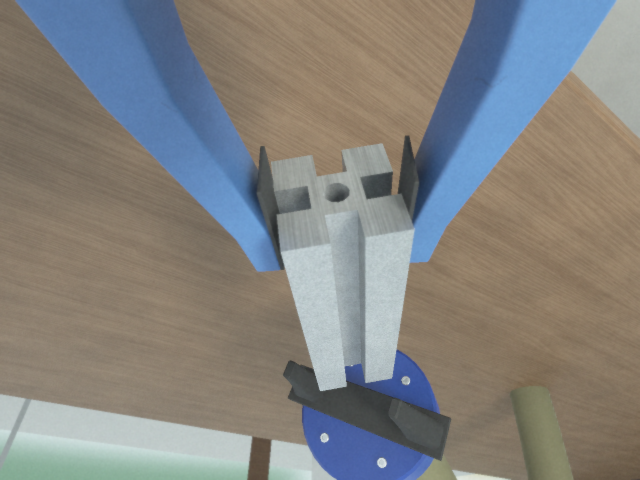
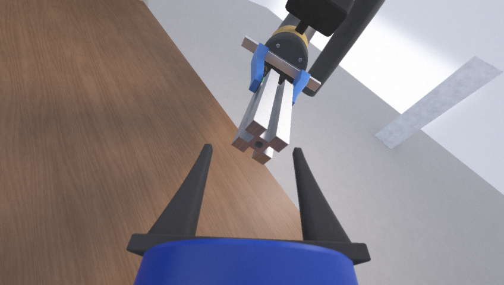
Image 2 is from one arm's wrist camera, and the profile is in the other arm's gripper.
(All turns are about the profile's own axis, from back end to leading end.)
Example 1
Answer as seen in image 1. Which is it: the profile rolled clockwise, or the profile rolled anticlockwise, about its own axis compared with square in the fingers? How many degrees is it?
anticlockwise, 7.3°
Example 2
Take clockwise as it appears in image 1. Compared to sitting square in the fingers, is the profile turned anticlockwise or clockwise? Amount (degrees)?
anticlockwise, 7.3°
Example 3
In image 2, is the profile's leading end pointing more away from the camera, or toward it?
toward
